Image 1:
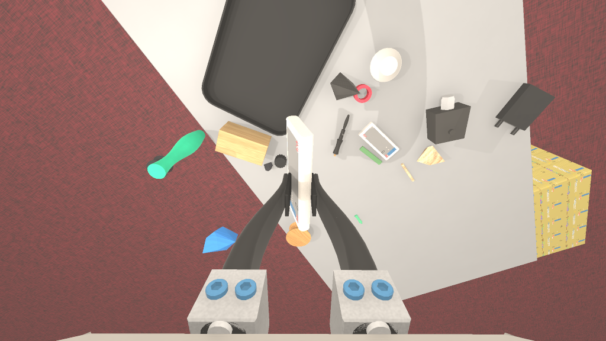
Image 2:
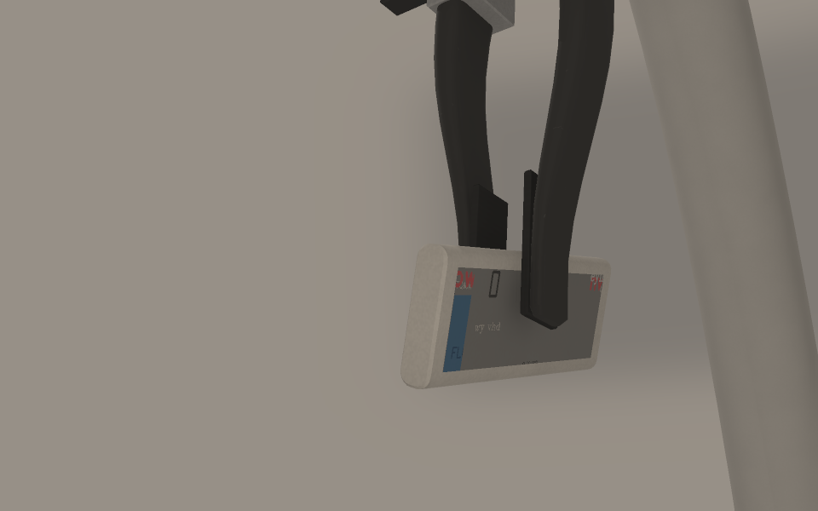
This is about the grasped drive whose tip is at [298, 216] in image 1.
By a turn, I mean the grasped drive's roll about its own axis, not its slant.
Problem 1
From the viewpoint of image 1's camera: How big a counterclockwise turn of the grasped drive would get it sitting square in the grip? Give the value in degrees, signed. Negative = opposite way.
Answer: -19

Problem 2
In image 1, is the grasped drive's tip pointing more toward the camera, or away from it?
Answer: Away
